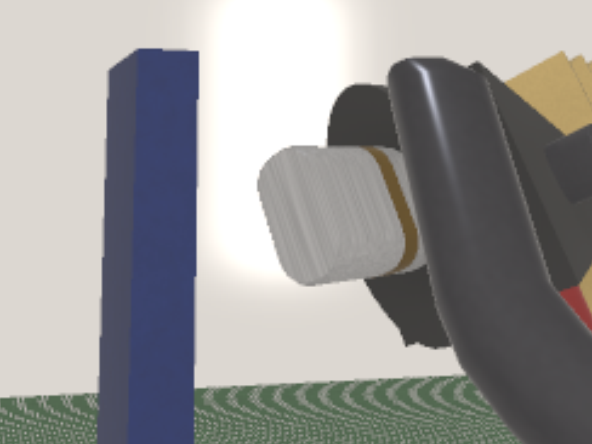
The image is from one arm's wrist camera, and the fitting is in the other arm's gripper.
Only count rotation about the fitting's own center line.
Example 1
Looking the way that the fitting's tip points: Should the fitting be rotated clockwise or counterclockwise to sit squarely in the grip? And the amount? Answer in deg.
20° counterclockwise
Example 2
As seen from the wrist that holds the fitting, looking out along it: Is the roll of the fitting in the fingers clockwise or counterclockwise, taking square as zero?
Clockwise
